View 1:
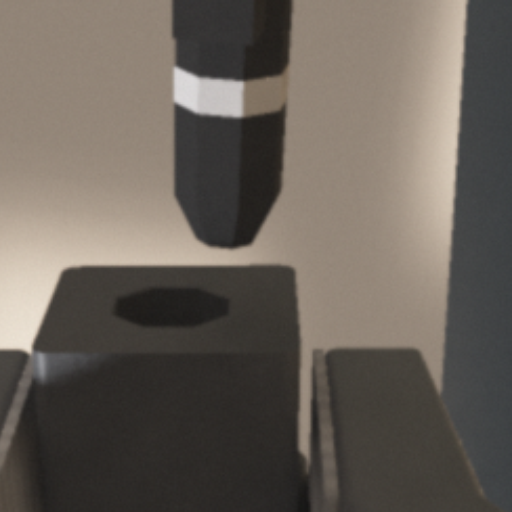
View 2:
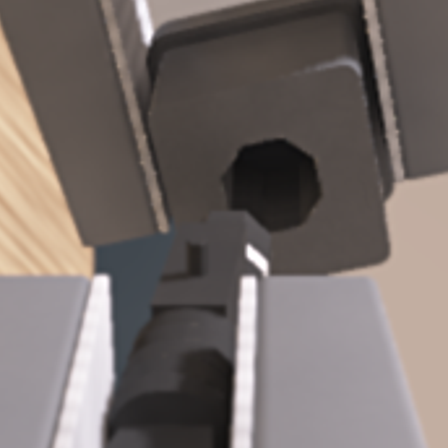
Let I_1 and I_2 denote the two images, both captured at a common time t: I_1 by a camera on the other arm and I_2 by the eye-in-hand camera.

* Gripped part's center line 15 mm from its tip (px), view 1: (232, 47)
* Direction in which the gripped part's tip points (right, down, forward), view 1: [-0.02, 0.81, 0.59]
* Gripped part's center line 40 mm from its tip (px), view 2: (187, 411)
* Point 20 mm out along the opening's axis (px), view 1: (164, 48)
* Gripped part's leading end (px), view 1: (226, 237)
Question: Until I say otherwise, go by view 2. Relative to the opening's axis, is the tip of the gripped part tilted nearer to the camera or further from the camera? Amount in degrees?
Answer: Further, 4 degrees
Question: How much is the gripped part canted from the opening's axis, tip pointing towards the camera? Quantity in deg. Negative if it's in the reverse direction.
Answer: -4
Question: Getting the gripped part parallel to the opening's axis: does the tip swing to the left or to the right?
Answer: Left
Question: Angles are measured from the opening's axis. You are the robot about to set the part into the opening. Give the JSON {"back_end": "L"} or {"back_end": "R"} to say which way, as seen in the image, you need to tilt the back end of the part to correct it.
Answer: {"back_end": "R"}
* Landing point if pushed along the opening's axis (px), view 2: (233, 220)
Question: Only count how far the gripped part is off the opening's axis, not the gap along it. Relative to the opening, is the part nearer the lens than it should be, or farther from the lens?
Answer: Farther
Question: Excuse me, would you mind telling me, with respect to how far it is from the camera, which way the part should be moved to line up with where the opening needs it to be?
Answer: Nearer the camera
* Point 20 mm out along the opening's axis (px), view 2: (270, 271)
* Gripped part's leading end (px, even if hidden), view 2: (232, 240)
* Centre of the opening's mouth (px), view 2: (272, 187)
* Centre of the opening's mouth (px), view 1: (172, 305)
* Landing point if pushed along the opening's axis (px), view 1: (226, 294)
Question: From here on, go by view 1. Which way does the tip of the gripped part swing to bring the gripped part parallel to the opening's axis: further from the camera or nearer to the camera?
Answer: Nearer
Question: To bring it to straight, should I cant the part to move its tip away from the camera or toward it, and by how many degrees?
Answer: Tip toward the camera, 5°
